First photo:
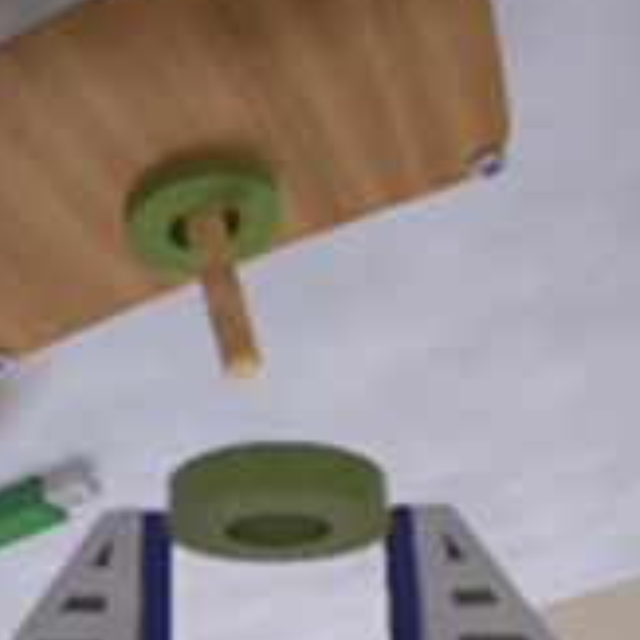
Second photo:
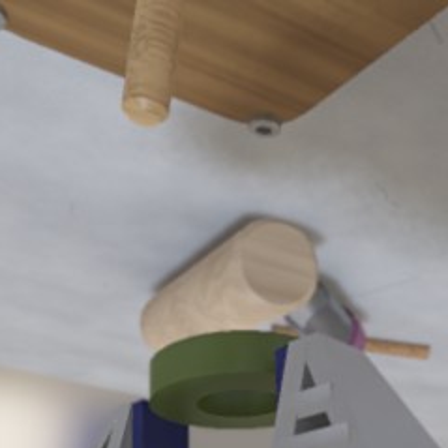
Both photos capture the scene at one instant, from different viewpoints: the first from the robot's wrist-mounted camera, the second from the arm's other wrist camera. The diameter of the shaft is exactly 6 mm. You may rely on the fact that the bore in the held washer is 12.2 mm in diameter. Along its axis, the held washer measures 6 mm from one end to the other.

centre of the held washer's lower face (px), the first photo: x=277, y=484
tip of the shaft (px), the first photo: x=244, y=372
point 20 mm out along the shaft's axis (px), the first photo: x=277, y=495
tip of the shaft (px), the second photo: x=143, y=118
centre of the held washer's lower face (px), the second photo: x=240, y=365
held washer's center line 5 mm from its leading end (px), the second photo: x=240, y=399
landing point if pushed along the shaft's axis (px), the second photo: x=264, y=181
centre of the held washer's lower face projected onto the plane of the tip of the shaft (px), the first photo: x=226, y=296
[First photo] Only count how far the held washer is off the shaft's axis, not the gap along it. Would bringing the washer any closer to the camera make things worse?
Yes
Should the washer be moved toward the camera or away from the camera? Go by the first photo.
away from the camera
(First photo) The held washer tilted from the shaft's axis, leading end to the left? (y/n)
no
